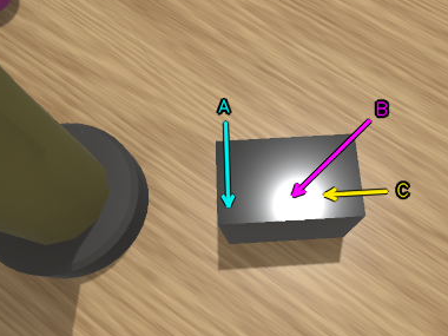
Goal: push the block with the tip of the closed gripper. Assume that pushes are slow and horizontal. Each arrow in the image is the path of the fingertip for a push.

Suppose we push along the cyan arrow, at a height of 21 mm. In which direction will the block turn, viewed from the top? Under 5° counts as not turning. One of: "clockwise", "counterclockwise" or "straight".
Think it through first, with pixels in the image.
The push goes from (225, 122) to (228, 205).
In the image, it goes mostly down.
The center of mass is at (285, 194).
The push's line passes left of the center of mass.
Pushing down, left of the center of mass, turns it counterclockwise.
Answer: counterclockwise
